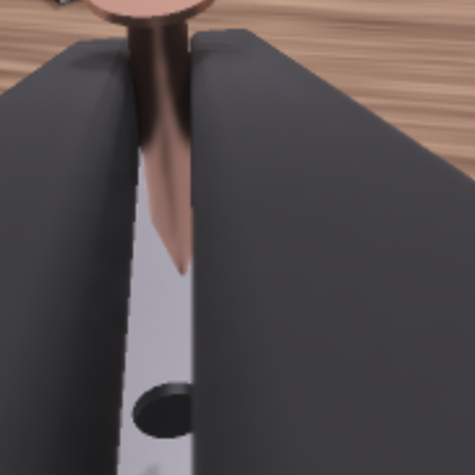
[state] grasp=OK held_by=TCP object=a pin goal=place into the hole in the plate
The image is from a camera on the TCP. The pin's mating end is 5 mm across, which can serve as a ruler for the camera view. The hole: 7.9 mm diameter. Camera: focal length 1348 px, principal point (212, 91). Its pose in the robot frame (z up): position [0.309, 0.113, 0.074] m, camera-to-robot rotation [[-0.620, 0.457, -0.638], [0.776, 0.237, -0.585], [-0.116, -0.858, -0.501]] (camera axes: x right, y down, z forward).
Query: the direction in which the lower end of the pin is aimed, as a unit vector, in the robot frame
[-0.05, -0.11, -0.99]

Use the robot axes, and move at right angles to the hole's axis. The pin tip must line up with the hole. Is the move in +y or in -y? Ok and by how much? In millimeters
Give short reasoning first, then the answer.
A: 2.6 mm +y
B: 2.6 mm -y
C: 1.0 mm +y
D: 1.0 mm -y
Move right ≈ -3.3 mm, along [-0.72, 0.69, 0.00]
Move away from the camera ≈ -1.8 mm, along [-0.69, -0.72, 0.00]
y: -3.3 × 0.69 + -1.8 × -0.72 = -1.0 mm
=> D

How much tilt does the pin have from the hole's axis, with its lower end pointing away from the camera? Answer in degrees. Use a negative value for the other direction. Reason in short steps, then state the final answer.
If it were straight, the pin would be seen about 53° from end-on
It's seen about 46° from end-on
Its upper end leans 53 - 46 = 7° towards the camera, so its lower end points away from the camera
=> 7

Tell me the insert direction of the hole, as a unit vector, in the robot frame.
[0.00, 0.00, -1.00]

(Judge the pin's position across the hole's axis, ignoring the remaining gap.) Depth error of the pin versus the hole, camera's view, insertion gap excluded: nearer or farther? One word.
farther

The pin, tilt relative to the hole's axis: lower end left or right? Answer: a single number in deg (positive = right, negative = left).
-2
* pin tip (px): (182, 272)
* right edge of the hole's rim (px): (210, 402)
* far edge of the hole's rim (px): (167, 382)
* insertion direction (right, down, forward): [0.12, 0.86, 0.50]
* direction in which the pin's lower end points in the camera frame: [0.06, 0.80, 0.60]
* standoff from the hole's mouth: 14.9 mm
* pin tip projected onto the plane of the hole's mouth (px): (202, 391)
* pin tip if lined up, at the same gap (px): (150, 290)
